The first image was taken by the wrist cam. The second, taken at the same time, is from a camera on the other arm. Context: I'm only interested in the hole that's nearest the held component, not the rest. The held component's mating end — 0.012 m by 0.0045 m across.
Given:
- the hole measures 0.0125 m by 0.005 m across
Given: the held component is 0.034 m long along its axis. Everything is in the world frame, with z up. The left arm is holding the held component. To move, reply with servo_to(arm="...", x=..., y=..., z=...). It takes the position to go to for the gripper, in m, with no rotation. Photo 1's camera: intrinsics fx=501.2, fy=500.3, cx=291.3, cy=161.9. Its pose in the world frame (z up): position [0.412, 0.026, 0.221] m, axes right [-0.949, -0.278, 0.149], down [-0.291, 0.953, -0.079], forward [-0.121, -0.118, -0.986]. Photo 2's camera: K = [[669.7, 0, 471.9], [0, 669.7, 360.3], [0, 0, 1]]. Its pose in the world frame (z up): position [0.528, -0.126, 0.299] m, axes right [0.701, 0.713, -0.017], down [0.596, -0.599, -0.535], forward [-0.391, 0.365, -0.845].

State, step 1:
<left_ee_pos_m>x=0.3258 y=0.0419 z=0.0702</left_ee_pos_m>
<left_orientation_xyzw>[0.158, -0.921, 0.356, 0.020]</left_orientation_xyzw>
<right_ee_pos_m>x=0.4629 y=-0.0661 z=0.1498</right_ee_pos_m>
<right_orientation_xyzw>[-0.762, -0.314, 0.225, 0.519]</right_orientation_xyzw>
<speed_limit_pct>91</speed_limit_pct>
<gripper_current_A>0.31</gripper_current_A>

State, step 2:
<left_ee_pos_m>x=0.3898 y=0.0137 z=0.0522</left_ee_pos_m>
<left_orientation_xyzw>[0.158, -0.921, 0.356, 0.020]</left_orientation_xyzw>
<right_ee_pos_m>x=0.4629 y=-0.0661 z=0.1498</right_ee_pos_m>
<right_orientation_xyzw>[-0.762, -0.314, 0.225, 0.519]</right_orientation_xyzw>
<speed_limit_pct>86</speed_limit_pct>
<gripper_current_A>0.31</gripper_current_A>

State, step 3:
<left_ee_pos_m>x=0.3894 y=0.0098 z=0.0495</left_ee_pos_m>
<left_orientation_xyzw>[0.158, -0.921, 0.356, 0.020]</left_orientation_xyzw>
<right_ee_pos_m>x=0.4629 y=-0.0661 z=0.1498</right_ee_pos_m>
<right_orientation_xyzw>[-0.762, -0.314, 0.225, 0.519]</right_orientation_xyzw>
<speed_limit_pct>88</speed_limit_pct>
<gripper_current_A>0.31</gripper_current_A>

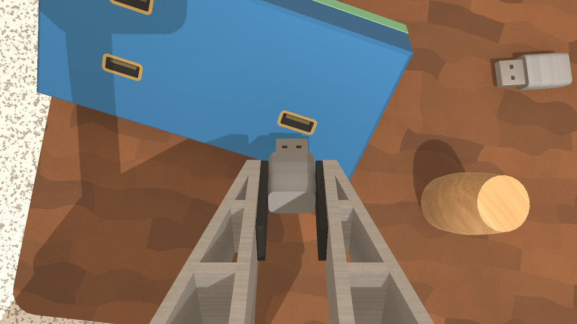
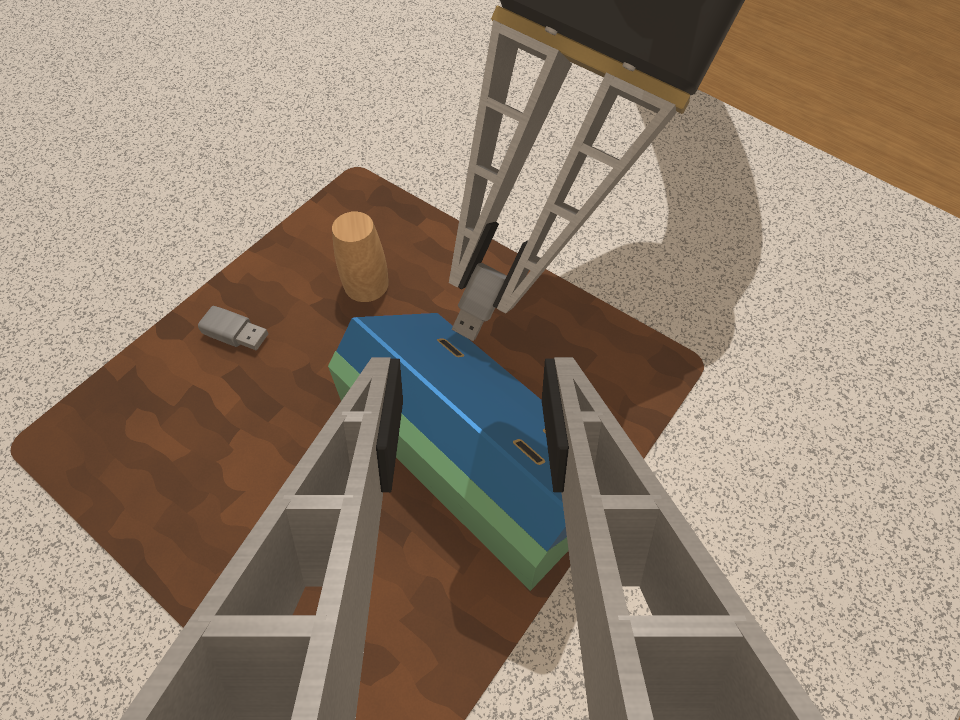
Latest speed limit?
88%
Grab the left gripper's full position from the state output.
x=0.3894 y=0.0098 z=0.0495
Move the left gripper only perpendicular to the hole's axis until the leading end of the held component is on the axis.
servo_to(arm="left", x=0.3894, y=0.0061, z=0.0528)
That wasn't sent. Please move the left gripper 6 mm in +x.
servo_to(arm="left", x=0.3954, y=0.0098, z=0.0495)
